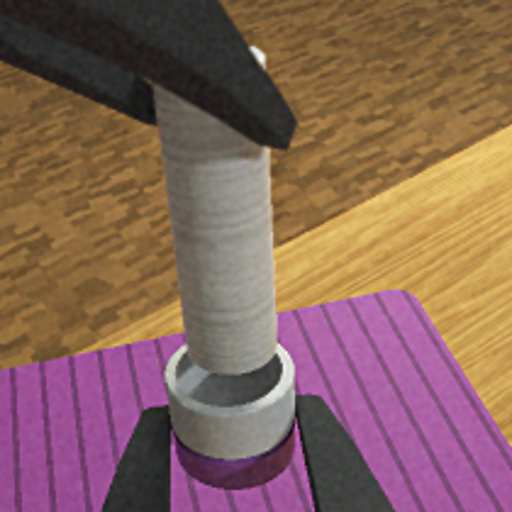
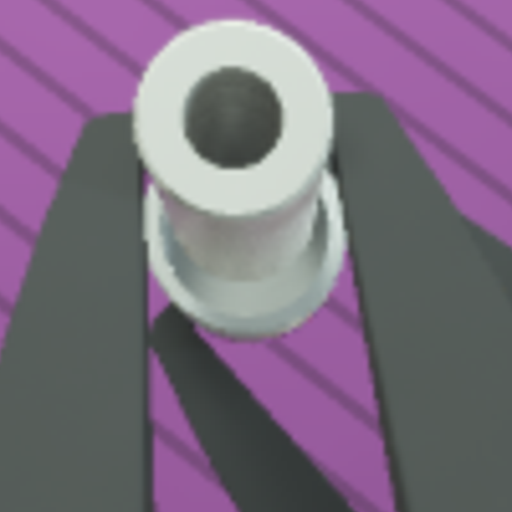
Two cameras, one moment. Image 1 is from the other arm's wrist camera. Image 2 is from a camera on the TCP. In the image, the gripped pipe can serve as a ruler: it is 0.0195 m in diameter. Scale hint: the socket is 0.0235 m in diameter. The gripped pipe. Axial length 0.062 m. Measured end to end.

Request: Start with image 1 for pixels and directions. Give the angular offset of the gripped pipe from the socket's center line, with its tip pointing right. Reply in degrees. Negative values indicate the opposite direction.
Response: 0
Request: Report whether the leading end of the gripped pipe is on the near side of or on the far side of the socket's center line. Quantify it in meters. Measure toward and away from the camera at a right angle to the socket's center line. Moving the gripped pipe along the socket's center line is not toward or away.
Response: 0.0014 m to the far side
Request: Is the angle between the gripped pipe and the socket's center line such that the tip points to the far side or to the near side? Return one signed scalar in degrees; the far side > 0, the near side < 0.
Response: 0
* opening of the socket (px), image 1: x=228, y=369
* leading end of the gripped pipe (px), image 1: x=231, y=344
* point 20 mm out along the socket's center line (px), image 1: x=221, y=293
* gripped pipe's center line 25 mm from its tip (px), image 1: x=222, y=244
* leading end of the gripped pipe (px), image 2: x=242, y=206
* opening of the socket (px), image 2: x=243, y=226
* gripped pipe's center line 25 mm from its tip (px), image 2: x=239, y=177
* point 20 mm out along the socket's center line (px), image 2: x=241, y=205
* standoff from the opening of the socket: 0.0055 m
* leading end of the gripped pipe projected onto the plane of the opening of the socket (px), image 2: x=242, y=212
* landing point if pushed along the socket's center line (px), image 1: x=233, y=364
